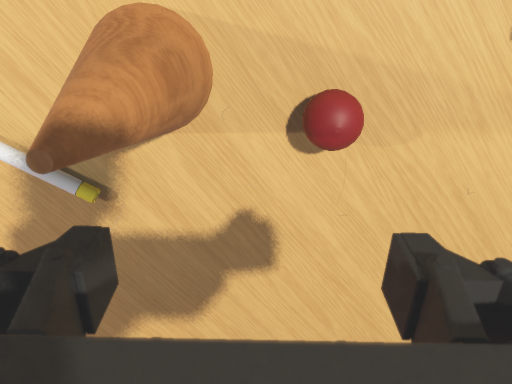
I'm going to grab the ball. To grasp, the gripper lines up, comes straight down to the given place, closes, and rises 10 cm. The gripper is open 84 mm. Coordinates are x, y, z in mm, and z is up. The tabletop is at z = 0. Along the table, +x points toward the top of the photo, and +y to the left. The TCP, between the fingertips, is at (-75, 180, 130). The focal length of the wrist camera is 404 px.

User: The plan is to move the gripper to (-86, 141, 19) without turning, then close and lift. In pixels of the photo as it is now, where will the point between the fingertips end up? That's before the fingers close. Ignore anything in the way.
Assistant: (322, 156)

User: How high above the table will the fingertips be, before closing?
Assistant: 19 mm

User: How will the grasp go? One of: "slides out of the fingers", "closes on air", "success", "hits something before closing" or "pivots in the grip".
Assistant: slides out of the fingers

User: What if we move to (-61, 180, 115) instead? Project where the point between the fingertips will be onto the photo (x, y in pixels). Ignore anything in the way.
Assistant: (251, 196)

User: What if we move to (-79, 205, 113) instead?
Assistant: (182, 239)
